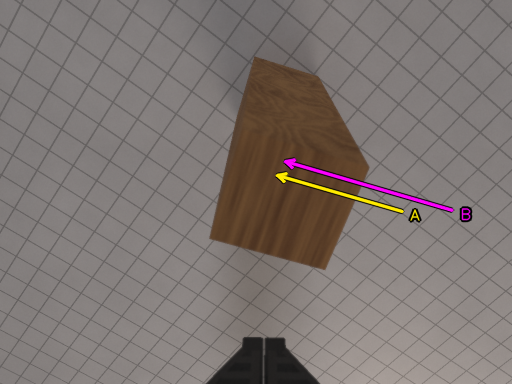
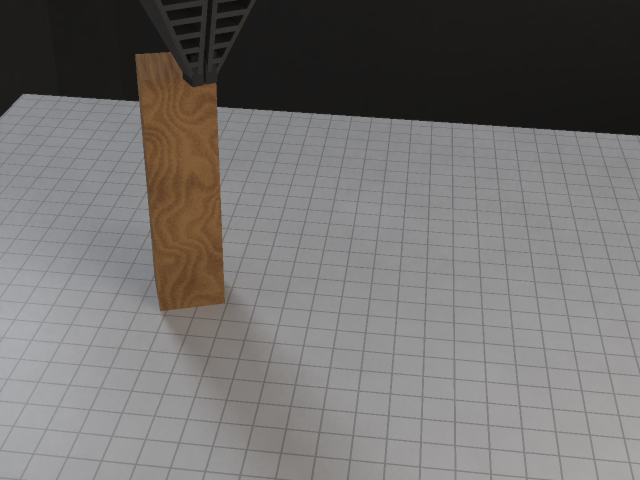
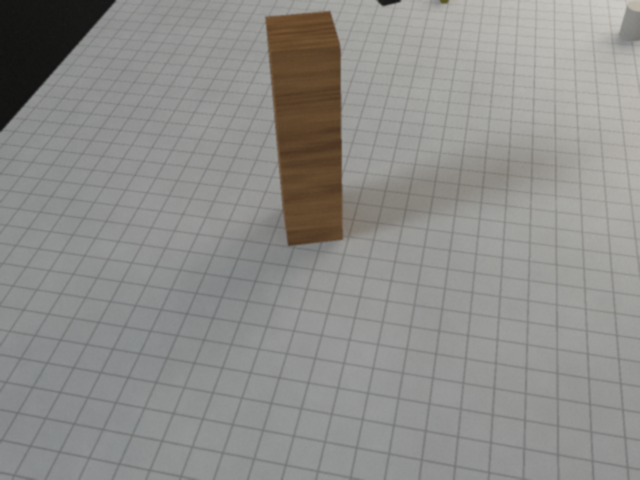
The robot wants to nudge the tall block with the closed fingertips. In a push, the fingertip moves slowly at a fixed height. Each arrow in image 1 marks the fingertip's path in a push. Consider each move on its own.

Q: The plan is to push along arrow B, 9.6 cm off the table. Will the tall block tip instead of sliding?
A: Yes

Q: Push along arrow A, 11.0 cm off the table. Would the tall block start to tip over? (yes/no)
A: yes

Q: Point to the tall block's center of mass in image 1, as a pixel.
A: [279, 133]
